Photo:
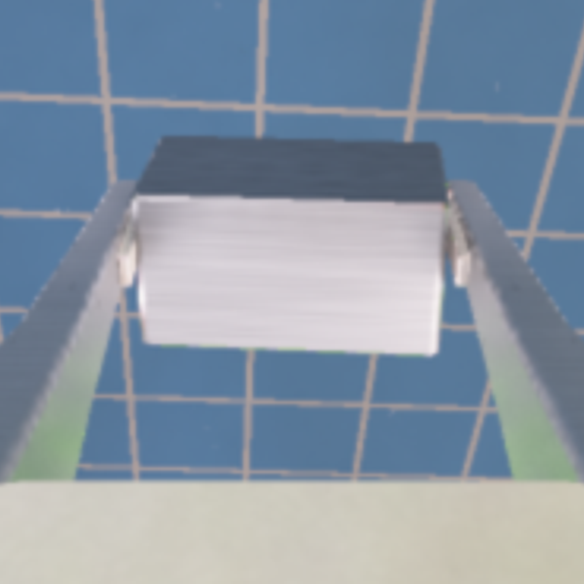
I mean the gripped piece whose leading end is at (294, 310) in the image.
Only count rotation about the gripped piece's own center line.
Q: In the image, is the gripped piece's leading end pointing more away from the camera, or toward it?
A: away

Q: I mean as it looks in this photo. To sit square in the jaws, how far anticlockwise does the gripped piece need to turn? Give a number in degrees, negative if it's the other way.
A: 4
